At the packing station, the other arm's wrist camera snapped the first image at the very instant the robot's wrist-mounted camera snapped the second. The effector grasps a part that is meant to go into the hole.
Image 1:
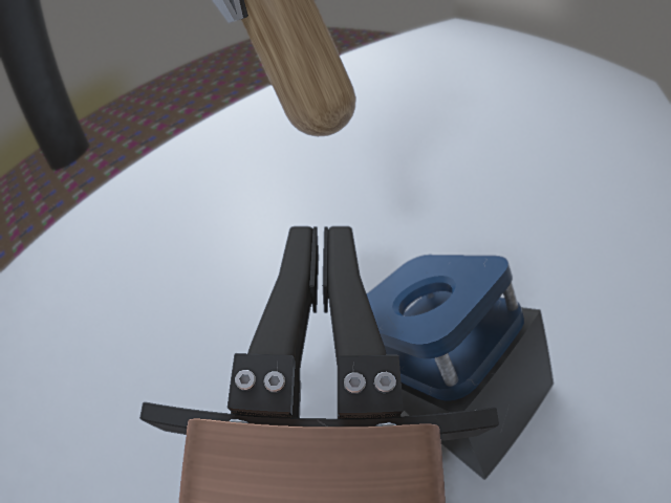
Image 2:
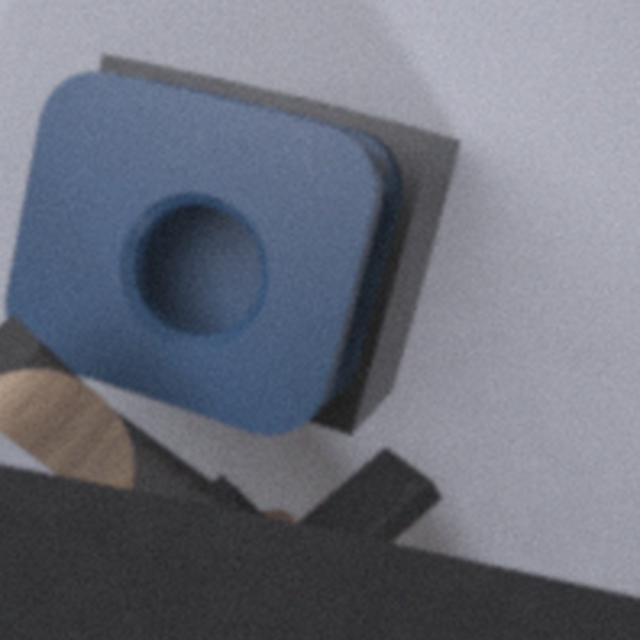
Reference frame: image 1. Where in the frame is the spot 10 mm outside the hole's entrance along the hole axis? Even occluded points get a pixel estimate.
x=414, y=274
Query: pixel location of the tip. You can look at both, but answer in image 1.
x=333, y=133
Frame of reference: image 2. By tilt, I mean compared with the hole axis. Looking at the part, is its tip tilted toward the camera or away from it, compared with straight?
away
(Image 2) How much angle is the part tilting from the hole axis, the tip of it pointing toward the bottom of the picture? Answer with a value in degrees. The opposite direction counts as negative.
-7
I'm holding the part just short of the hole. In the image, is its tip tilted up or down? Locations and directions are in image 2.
Up
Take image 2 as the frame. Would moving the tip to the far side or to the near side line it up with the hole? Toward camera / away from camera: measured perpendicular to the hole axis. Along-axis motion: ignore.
Far side
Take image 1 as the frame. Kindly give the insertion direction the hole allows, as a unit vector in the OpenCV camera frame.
[0.46, 0.85, 0.25]
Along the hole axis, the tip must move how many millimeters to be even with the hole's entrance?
70.2 mm
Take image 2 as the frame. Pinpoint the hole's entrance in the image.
x=192, y=271
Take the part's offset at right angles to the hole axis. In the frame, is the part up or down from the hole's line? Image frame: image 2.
It's down from the line in the frame.
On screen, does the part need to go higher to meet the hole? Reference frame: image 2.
Yes
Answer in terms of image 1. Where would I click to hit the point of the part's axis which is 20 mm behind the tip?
x=307, y=75
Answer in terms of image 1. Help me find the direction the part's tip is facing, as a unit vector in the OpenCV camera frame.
[0.39, 0.83, 0.40]
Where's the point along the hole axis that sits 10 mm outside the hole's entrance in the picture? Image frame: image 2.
x=173, y=277
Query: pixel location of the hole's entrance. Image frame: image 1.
x=423, y=294
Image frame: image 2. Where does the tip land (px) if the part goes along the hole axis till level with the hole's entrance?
x=231, y=350
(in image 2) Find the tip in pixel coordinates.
x=61, y=440
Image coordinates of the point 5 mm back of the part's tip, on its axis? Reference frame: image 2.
x=49, y=453
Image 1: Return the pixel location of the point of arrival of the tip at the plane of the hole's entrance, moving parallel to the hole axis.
x=422, y=316
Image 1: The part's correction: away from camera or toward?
Away from the camera.
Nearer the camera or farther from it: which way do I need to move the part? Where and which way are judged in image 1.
Farther from it.
